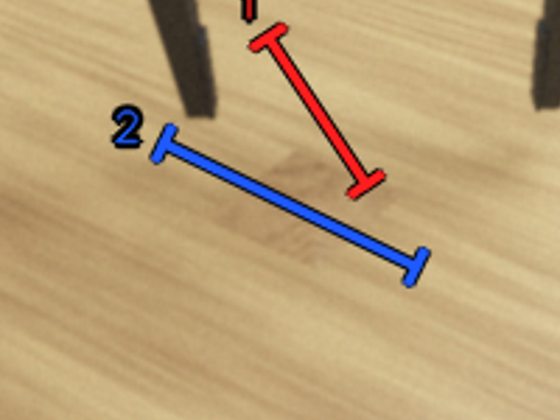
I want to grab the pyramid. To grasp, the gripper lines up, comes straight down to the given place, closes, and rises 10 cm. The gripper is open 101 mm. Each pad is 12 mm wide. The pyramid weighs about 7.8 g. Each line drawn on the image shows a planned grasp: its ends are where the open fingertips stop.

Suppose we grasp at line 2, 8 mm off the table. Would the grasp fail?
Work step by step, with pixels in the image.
Open fingertips: [163, 143] and [416, 266]
Way in: clear.
The fingers overlap it by 10 mm from their tips.
They meet a corner or a slope.
That's too steep for friction to hold.
Answer: Yes
